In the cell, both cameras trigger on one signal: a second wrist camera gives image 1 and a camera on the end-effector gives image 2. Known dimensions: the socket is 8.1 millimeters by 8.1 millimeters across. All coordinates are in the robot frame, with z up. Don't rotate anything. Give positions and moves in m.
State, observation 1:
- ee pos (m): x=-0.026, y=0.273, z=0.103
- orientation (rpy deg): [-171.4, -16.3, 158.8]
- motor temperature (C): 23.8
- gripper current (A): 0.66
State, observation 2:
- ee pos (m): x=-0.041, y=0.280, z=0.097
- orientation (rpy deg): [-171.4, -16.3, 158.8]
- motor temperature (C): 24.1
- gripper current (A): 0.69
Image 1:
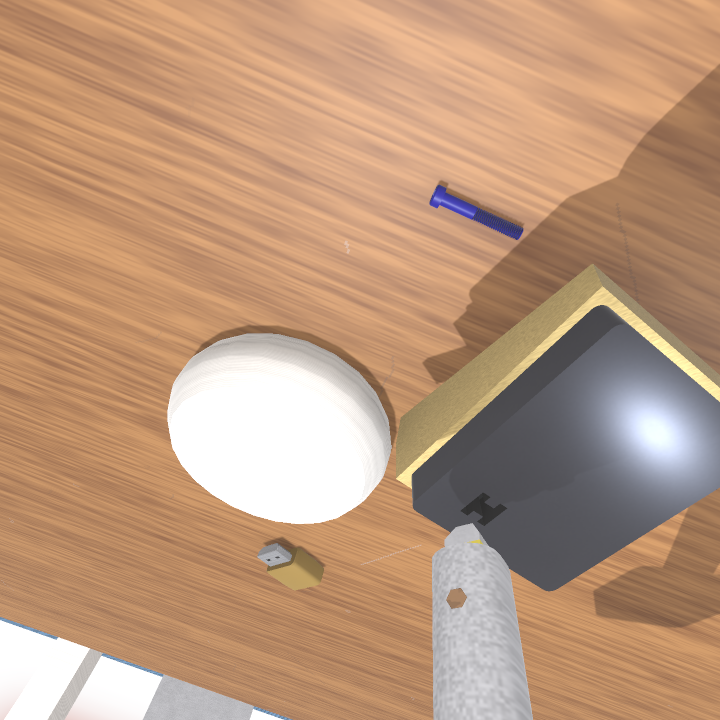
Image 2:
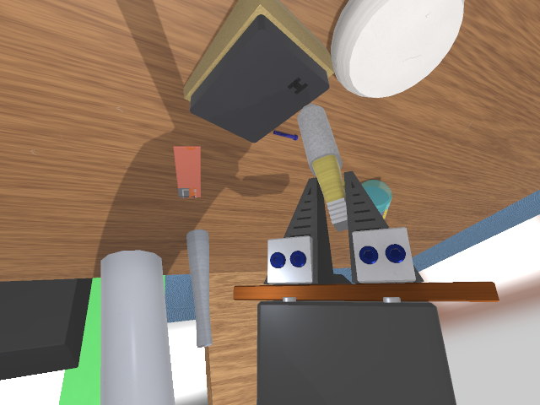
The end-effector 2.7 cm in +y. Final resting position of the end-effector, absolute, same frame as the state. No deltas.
x=-0.041, y=0.307, z=0.097

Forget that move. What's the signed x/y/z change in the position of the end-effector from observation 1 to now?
x=-0.015, y=0.007, z=-0.006
